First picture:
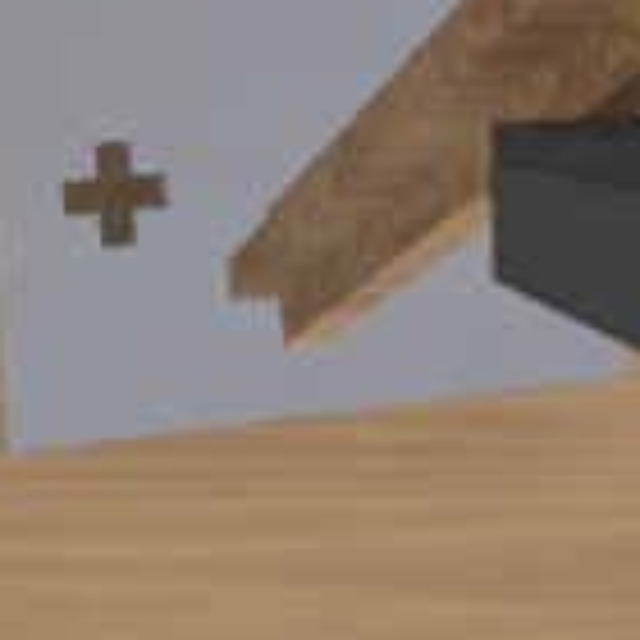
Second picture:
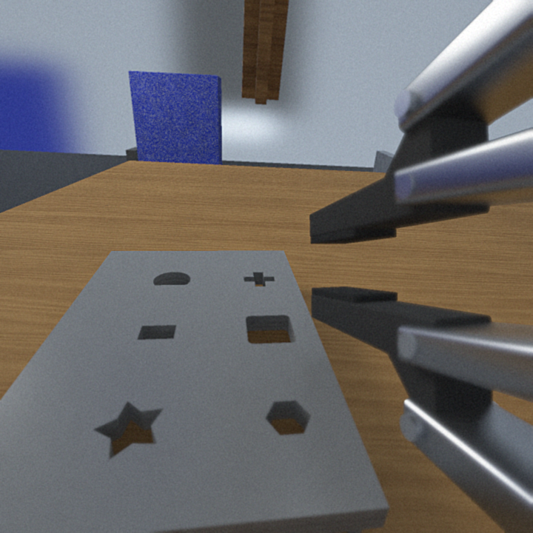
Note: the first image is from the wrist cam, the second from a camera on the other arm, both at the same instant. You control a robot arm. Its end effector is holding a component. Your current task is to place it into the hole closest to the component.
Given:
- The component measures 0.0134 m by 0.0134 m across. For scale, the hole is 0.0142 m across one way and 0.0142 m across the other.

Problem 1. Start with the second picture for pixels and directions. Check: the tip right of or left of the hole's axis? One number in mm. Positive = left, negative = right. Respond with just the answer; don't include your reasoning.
2.6

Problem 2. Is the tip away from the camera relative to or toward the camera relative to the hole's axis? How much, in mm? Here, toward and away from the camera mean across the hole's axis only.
away, 0.3 mm

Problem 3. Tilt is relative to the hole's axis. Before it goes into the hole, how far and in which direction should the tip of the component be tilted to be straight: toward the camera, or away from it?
21° toward the camera

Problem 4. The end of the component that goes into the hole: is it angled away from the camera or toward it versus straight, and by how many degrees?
Away from the camera, 21°

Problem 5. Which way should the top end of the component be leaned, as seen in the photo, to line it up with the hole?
Left

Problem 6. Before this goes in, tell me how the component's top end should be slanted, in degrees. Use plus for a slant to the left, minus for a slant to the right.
+2°
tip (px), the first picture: (295, 276)
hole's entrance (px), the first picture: (115, 194)
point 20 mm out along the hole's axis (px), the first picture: (146, 210)
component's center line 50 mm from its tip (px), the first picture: (470, 119)
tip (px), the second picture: (260, 97)
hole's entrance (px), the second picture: (259, 278)
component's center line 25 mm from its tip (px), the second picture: (265, 13)
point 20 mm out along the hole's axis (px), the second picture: (261, 238)
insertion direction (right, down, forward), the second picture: [-0.05, 0.90, 0.43]
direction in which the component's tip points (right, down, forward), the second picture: [-0.08, 0.68, 0.73]
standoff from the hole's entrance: 74.9 mm
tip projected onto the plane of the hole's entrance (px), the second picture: (253, 278)
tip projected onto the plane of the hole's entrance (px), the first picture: (133, 196)

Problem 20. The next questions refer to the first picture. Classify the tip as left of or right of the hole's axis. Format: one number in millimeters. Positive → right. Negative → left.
2.5

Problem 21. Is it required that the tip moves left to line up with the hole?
yes
